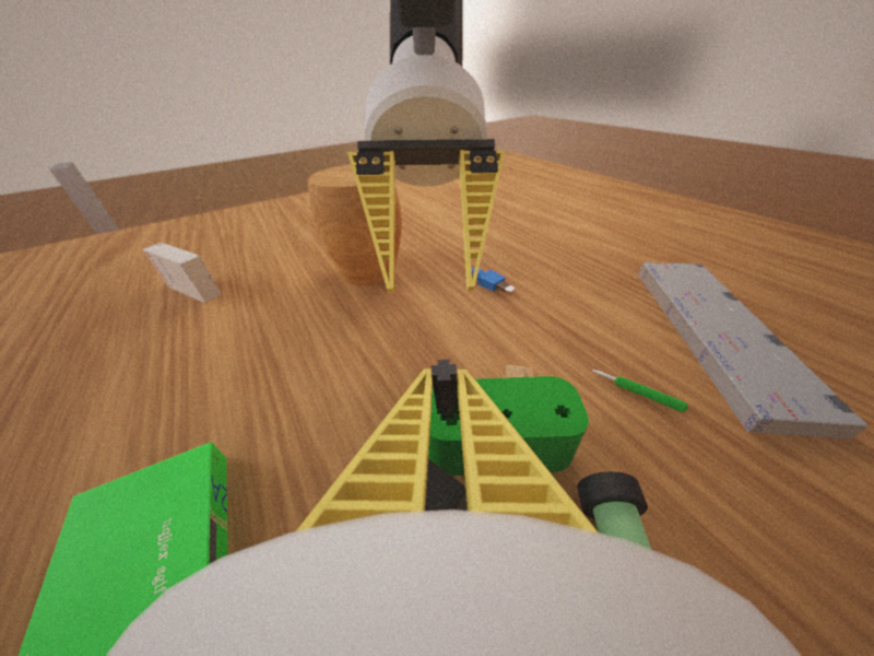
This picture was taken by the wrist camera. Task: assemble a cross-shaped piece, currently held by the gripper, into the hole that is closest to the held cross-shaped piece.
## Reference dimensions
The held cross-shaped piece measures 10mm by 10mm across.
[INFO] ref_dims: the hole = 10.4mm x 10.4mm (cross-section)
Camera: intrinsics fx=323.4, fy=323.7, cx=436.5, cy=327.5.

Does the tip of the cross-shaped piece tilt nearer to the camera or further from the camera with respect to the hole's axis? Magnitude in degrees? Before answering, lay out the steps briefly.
Tip at [448, 408]
20 mm back along its center line: [445, 383]
If it were straight, that would be at [447, 379]
The difference has a component of 3.7 px nearer to the camera
At about 1.88 px/mm, that's 3.7 / 1.88 = 2.0 mm
Its top leans asin(2.0 / 20) = 6° that way, so its tip points further from the camera
Answer: further, 6°
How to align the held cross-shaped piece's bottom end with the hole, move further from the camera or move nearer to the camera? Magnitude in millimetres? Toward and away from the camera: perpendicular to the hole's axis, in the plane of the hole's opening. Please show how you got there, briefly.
Tip at [448, 408], hole at [451, 415]
Gap along the axis ≈ 10.9 mm
Pushed straight in, it lands at [448, 422]
Its miss has a component of 7.3 px nearer to the camera
Scale that way ≈ 1.8 px/mm
Offset = 7.3 / 1.8 = 4.1 mm
Answer: further, 4.1 mm
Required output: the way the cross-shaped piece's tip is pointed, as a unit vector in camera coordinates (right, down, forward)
[0.08, 0.70, 0.71]
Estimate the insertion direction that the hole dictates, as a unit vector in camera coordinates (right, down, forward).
[0.04, 0.77, 0.64]
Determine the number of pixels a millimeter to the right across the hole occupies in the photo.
2.1
